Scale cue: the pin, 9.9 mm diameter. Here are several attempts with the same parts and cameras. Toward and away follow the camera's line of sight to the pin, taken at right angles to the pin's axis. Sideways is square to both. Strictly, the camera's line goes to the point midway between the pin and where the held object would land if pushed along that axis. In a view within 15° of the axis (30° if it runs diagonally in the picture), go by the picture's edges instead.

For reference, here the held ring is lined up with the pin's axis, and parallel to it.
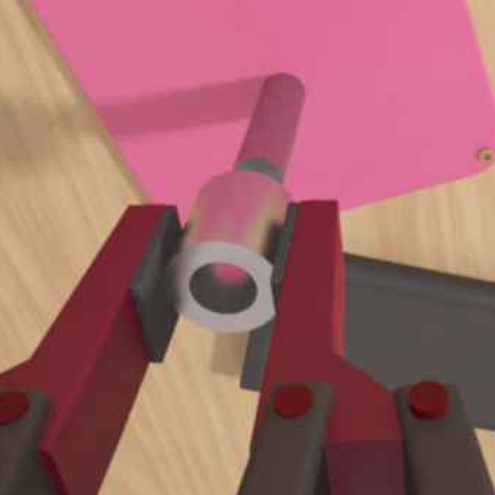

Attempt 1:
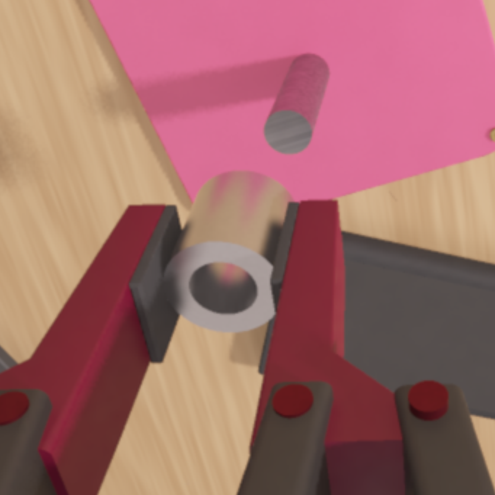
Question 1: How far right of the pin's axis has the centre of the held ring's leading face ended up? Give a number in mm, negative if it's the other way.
-1.8
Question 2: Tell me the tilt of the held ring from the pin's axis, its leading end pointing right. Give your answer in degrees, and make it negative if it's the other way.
-2.4
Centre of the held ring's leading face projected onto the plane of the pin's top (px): (271, 150)

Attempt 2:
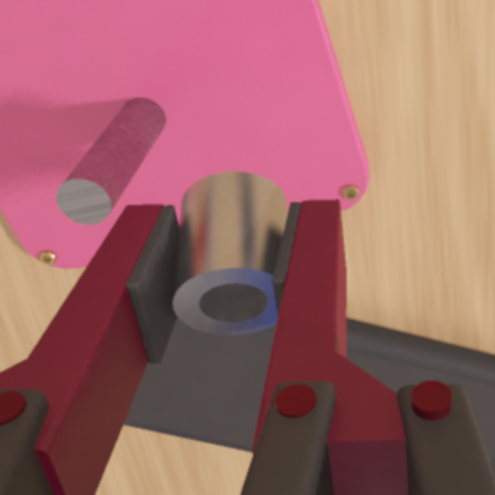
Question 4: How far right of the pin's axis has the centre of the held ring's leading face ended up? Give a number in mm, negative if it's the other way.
23.2
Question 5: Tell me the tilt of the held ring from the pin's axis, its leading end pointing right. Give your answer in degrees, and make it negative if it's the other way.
-16.1
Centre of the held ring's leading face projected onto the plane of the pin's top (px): (243, 184)

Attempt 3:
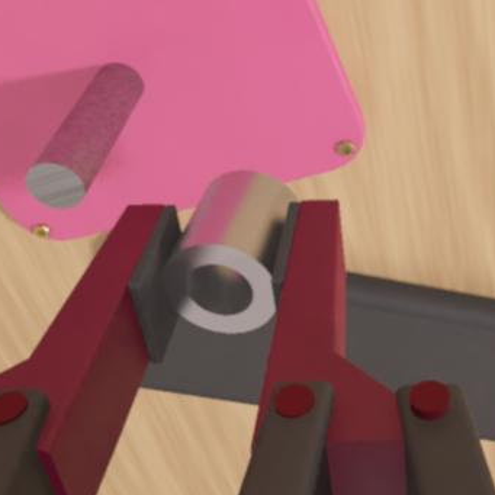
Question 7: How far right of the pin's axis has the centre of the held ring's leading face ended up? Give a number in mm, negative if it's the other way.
31.9
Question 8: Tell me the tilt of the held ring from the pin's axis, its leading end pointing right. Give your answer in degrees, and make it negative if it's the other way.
5.3
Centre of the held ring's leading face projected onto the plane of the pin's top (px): (254, 205)

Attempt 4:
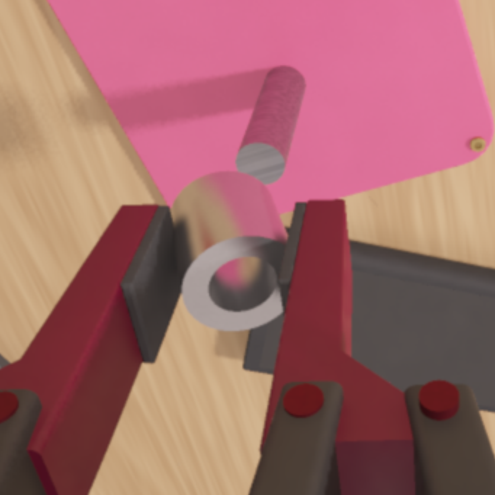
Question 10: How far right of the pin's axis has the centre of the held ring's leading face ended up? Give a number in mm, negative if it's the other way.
-3.5
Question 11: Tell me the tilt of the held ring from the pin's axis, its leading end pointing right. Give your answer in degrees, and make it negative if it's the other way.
-18.3
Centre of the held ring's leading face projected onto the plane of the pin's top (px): (245, 153)

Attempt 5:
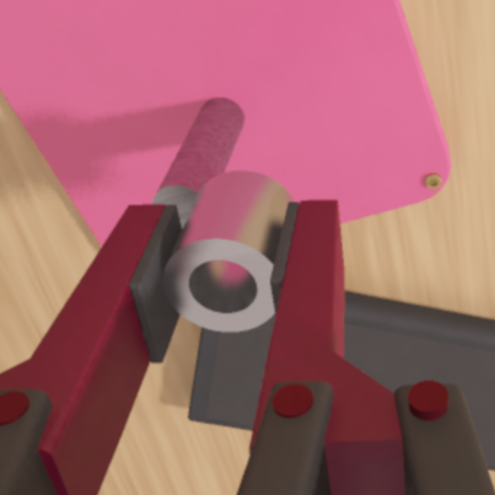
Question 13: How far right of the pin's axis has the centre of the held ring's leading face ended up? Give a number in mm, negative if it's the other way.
11.2
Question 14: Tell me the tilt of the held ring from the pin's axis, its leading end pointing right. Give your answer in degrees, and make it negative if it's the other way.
0.0
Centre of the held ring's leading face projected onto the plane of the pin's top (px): (251, 200)

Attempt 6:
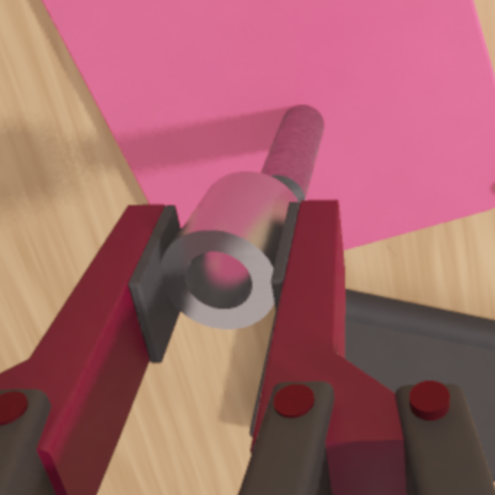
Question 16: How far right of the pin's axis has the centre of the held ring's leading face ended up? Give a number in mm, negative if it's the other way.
-3.2
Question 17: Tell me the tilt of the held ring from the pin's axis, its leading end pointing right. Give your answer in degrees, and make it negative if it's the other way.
3.9
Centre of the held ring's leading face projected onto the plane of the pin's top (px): (262, 191)

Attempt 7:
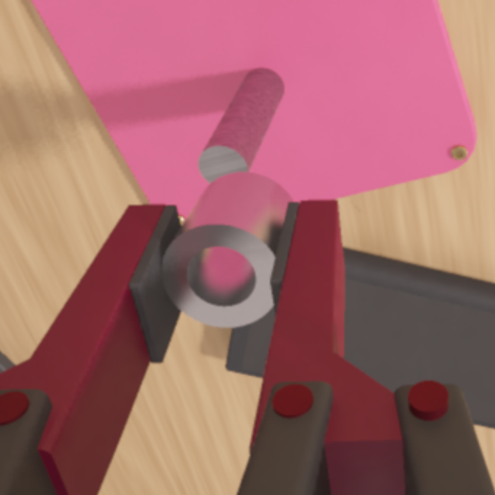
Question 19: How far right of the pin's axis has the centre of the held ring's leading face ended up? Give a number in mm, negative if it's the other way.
8.0
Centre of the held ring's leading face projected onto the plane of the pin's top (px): (270, 163)
